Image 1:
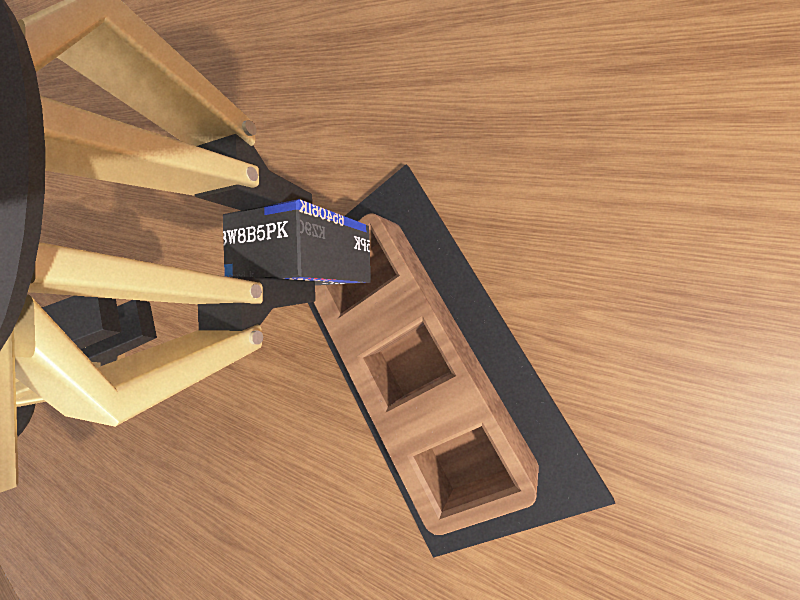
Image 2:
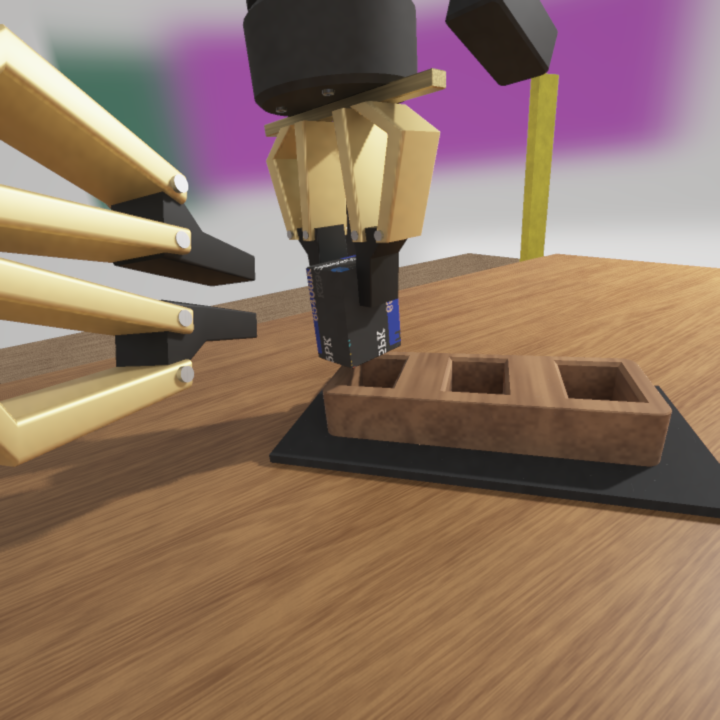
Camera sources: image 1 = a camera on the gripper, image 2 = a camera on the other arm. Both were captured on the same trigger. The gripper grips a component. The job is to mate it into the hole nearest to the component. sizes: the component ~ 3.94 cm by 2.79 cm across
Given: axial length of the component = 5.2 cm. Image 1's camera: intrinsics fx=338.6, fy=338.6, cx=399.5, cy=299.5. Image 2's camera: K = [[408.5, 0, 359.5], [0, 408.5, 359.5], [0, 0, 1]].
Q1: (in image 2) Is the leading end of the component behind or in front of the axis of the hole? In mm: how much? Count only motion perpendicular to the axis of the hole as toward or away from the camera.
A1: 3 mm behind
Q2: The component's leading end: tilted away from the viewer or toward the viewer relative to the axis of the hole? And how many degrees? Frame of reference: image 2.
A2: 0 deg
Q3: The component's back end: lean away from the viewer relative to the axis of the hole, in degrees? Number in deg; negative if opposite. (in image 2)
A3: 0
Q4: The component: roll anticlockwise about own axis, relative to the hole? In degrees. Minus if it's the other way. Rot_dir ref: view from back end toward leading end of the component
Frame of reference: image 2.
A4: -29
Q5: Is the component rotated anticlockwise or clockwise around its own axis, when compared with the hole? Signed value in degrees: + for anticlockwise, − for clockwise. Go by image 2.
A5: -29
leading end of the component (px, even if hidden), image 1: (337, 257)
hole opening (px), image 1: (353, 272)
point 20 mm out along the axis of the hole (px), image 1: (331, 269)
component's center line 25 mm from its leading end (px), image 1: (305, 251)
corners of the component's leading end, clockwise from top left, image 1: (308, 236), (368, 228), (370, 280), (309, 284)
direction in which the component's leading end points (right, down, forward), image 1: [0.42, -0.01, 0.91]
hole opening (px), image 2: (374, 369)
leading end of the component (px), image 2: (360, 352)
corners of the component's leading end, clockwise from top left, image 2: (320, 358), (367, 338), (399, 346), (352, 368)
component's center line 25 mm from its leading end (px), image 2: (356, 310)
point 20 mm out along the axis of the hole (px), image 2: (371, 336)
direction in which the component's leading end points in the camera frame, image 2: [0.10, 0.92, 0.38]
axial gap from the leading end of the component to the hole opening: 10 mm
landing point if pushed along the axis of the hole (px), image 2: (362, 368)
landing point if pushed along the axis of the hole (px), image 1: (348, 259)
